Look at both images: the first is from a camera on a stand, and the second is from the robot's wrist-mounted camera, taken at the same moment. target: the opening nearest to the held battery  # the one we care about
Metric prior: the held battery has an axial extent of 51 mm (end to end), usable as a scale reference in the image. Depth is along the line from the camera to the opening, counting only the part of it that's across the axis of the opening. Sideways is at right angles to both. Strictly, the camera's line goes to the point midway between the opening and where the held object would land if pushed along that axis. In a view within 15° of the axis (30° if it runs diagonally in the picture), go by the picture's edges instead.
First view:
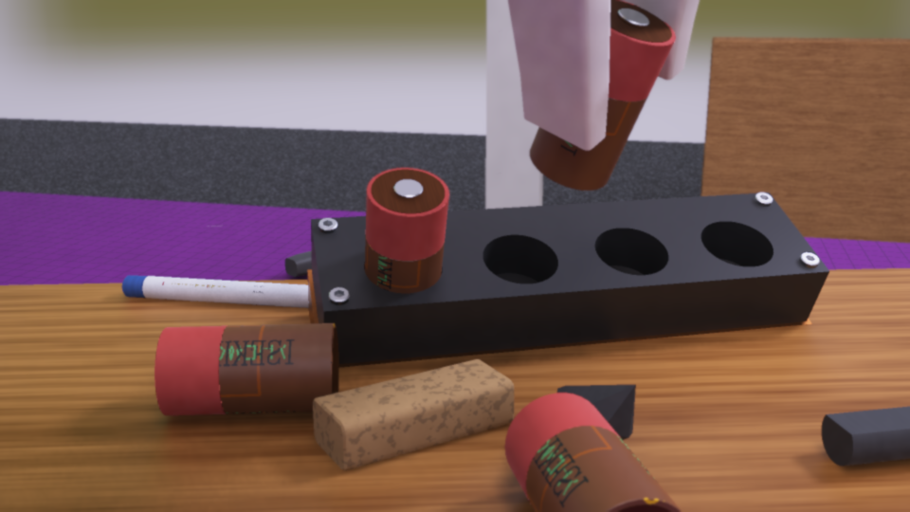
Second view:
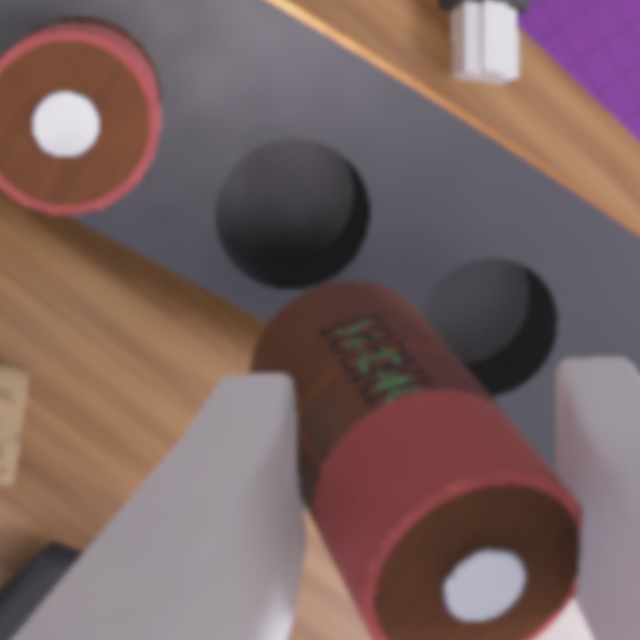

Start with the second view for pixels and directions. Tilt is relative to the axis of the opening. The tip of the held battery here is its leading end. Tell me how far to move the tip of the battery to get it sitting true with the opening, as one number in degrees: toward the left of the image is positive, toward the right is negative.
-5°
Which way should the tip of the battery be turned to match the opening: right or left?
Right
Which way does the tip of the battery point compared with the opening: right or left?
Left
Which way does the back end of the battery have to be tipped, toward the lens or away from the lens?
Toward the lens
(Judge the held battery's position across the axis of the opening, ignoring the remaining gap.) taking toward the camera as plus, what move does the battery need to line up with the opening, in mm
+10.8 mm
